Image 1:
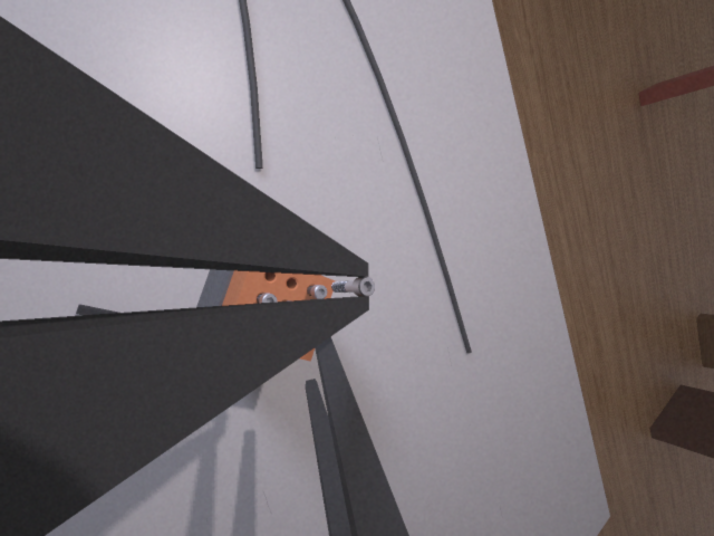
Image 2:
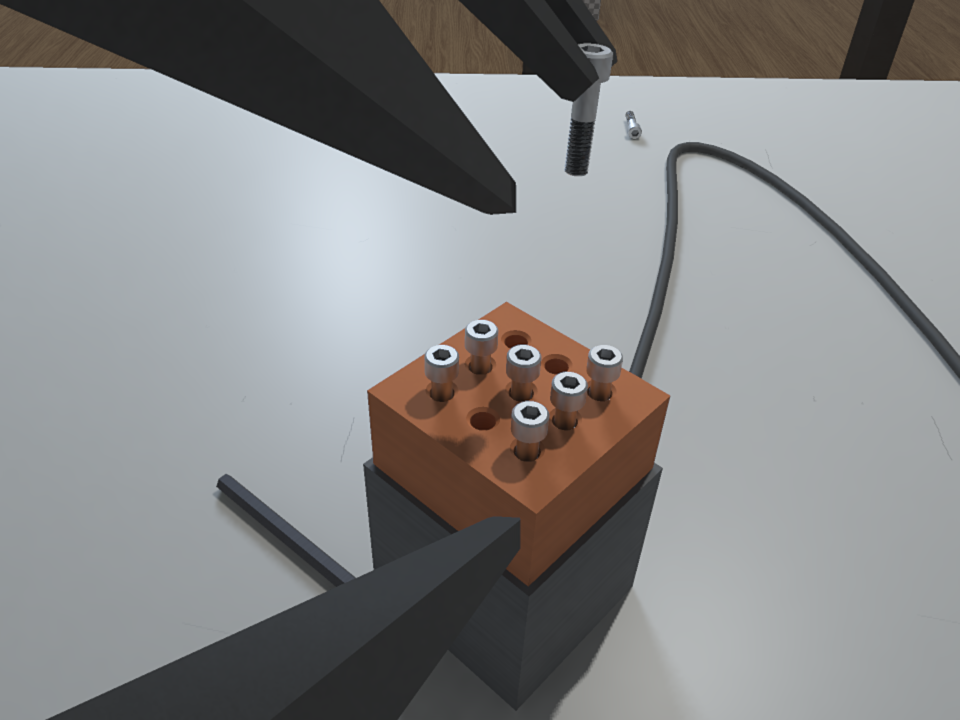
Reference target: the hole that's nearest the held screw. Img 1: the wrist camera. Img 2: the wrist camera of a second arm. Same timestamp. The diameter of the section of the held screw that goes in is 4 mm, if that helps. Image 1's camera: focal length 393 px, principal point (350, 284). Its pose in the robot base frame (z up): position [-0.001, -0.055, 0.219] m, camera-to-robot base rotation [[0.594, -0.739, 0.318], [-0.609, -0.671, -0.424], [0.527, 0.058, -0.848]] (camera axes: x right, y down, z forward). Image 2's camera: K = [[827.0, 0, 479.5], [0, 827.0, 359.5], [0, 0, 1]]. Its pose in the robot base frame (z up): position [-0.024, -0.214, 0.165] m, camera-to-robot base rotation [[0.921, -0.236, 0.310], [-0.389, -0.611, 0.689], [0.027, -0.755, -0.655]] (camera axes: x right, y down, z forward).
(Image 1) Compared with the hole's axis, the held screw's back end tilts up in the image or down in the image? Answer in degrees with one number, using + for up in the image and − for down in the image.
4
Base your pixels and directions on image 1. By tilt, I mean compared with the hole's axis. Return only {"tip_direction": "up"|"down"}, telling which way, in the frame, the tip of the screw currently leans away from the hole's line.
{"tip_direction": "down"}
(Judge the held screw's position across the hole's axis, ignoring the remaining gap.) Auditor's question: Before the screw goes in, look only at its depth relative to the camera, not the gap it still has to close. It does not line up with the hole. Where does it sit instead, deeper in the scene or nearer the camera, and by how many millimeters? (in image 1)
Nearer the camera, 1 mm
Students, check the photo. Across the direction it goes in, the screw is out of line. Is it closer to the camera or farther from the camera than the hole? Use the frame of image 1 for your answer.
Closer
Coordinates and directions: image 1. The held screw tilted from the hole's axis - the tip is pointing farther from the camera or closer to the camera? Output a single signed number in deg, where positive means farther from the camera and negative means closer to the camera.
1
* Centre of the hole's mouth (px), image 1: (292, 283)
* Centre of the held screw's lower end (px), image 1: (336, 287)
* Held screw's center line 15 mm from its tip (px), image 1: (359, 286)
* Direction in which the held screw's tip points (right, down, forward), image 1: [-0.53, 0.01, 0.85]
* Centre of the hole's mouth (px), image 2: (556, 364)
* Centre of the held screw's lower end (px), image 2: (576, 171)
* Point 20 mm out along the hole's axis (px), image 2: (566, 278)
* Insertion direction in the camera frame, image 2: [-0.03, 0.76, 0.65]
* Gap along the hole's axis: 40 mm
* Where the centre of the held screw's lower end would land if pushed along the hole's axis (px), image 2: (554, 359)
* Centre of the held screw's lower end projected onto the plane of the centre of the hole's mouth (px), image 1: (290, 281)
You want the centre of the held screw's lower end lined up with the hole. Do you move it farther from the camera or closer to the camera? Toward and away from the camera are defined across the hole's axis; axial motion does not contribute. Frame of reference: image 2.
Closer
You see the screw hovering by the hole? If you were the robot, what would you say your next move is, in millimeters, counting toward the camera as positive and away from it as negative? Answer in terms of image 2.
+1 mm
